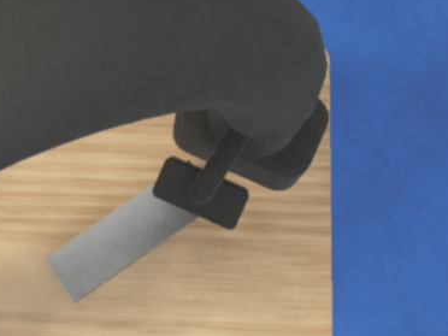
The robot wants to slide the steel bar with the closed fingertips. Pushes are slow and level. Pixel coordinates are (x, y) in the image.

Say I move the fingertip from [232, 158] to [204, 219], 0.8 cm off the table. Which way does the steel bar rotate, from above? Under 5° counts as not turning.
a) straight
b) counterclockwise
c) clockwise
c
